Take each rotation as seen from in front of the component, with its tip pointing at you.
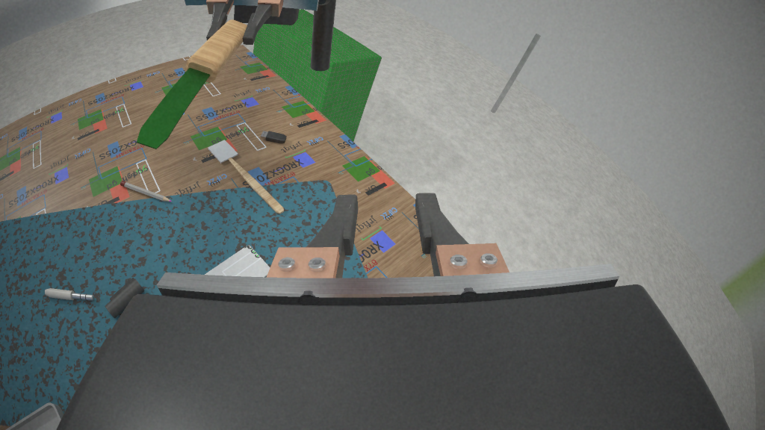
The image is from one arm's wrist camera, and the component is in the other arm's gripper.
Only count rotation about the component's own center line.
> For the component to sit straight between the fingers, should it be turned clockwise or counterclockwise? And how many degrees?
counterclockwise, 19°
